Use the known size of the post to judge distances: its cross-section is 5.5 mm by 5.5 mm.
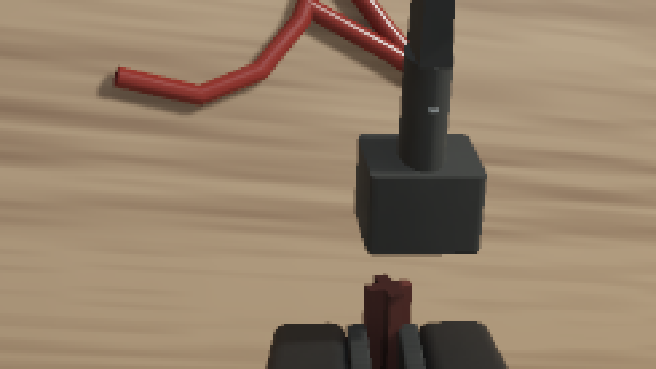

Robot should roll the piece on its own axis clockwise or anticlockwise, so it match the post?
anticlockwise
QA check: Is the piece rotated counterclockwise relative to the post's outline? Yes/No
No
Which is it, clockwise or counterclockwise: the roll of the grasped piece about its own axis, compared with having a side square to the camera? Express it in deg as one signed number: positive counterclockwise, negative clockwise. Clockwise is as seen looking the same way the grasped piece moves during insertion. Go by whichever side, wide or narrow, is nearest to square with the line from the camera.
10
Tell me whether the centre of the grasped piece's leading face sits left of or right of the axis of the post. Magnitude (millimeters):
right, 3 mm
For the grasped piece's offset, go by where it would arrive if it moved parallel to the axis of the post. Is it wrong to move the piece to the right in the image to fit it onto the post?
Yes
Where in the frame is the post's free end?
(388, 285)
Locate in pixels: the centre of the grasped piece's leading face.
(415, 231)
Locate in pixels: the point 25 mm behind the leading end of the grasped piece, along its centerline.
(431, 23)
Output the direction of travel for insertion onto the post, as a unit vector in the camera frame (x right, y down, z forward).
[-0.01, 0.87, 0.50]
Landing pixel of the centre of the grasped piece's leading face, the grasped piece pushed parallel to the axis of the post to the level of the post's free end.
(412, 282)
